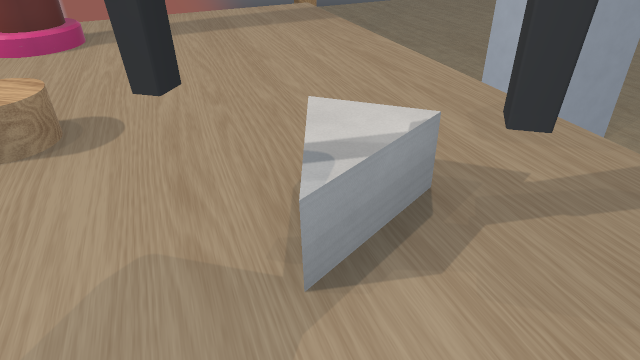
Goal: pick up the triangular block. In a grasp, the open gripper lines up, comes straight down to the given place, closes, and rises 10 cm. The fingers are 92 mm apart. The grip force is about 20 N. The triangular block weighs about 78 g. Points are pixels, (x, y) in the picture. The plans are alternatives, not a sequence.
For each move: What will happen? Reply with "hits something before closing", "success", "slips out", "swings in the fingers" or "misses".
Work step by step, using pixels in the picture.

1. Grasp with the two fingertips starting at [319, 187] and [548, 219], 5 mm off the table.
Way in: a finger hits the triangular block at [305, 125].
Answer: hits something before closing

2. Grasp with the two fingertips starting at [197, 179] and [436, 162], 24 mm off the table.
Way in: clear.
The fingers overlap it by 13 mm from their tips.
Width at the pads: 36 mm
Once gripped, the pads press on it about 20° from head-on.
Weight: about 78 g
Center of mass: [352, 168], 9 mm horizontally from the middle of where it's gripped
The pads can hold that.
Answer: success

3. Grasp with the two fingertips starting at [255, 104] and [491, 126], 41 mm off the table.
Way in: clear.
Between the pads: nothing. They close 4 mm short of it.
Answer: misses

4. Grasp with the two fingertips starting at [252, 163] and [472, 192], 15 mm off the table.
Way in: clear.
The fingers overlap it by 22 mm from their tips.
Width at the pads: 42 mm
Once gripped, the pads press on it about 20° from head-on.
Weight: about 78 g
Center of mass: [352, 168], 1 mm horizontally from the middle of where it's gripped
The pads can hold that.
Answer: success

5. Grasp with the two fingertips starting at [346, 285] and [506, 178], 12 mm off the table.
Way in: clear.
Between the pads: nothing. They close 10 mm to the side of it.
Answer: misses

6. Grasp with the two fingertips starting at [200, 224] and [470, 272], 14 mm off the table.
Way in: clear.
The fingers overlap it by 23 mm from their tips.
Width at the pads: 9 mm
Once gripped, the pads press on it about 20° from head-on.
Weight: about 78 g
Center of mass: [352, 168], 44 mm horizontally from the middle of where it's gripped
The pads can hold that.
Answer: success

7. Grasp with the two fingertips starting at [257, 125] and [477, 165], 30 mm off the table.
Way in: clear.
The fingers overlap it by 7 mm from their tips.
Width at the pads: 43 mm
Once gripped, the pads press on it about 20° from head-on.
Weight: about 78 g
Center of mass: [352, 168], 1 mm horizontally from the middle of where it's gripped
The pads can hold that.
Answer: success

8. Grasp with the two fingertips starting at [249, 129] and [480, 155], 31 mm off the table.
Way in: clear.
The fingers overlap it by 6 mm from their tips.
Width at the pads: 42 mm
Once gripped, the pads press on it about 20° from head-on.
Weight: about 78 g
Center of mass: [352, 168], 1 mm horizontally from the middle of where it's gripped
The pads can hold that.
Answer: success
